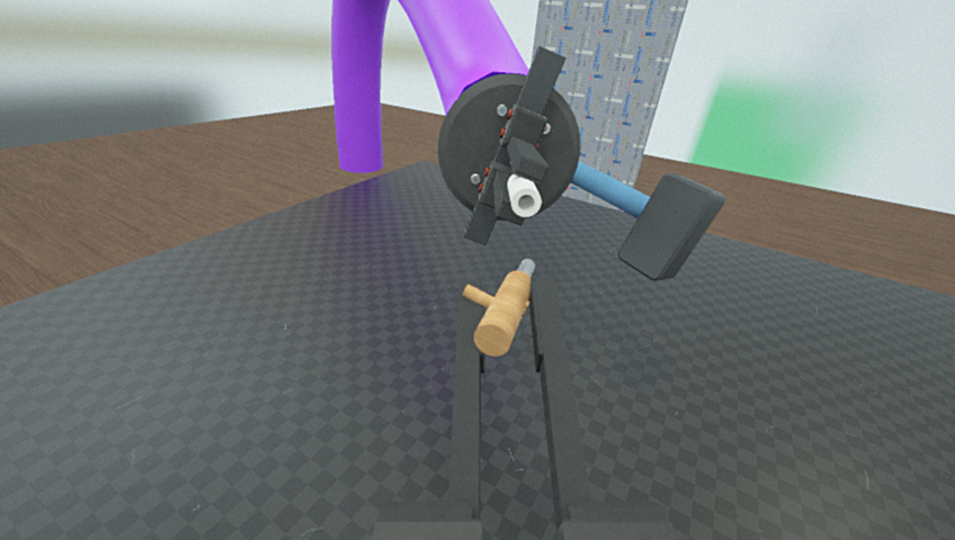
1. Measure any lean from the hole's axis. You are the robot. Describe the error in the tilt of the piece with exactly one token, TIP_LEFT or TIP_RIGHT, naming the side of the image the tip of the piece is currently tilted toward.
TIP_RIGHT

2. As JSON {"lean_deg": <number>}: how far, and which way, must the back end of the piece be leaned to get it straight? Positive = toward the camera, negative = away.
{"lean_deg": -5.1}

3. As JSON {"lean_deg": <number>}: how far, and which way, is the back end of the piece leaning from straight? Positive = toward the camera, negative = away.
{"lean_deg": 5.1}

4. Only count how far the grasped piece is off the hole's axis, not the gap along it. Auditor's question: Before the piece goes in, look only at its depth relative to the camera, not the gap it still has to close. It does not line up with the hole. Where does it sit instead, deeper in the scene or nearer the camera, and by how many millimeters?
Deeper in the scene, 18.6 mm
